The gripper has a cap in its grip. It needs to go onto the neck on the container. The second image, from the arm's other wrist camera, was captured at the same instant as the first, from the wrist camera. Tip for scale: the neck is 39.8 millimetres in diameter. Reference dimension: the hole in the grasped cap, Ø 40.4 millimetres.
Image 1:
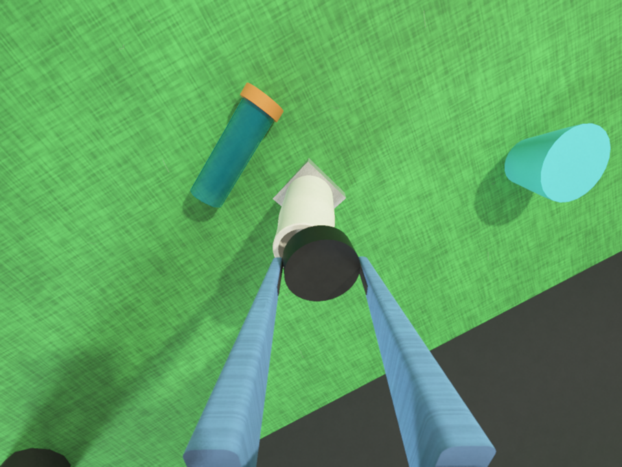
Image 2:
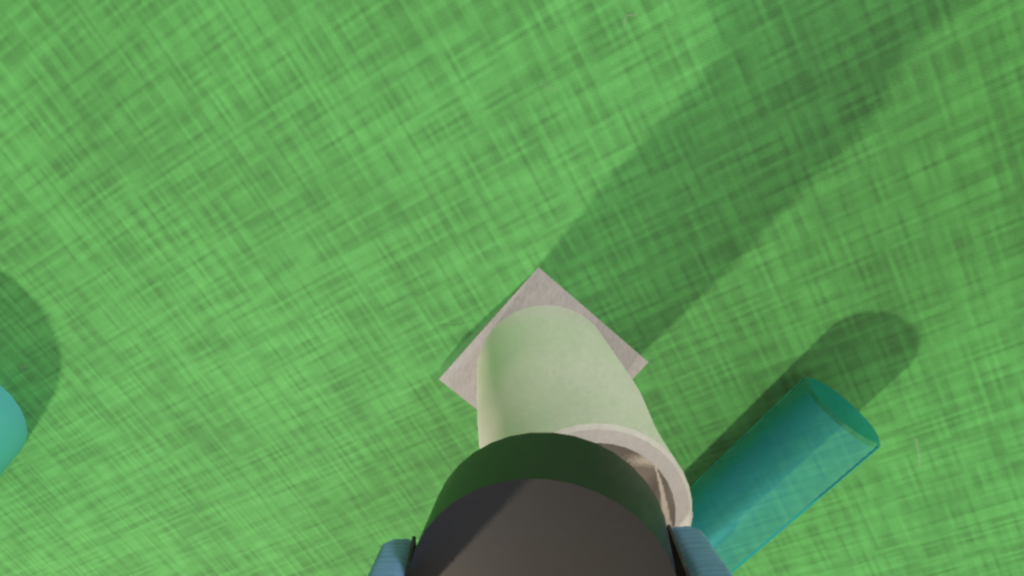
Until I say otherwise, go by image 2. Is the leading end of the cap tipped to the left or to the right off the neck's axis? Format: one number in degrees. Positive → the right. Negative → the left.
10
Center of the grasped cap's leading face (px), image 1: (318, 255)
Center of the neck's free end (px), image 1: (303, 250)
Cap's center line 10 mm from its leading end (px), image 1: (320, 265)
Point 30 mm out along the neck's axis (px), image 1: (300, 282)
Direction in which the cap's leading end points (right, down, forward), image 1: [-0.14, -0.49, 0.86]
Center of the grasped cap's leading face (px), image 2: (547, 541)
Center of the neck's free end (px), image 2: (592, 521)
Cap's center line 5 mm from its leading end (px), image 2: (545, 558)
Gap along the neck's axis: 5.3 mm
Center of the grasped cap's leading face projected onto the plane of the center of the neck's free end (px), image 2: (544, 525)
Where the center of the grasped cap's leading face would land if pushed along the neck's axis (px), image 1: (318, 251)
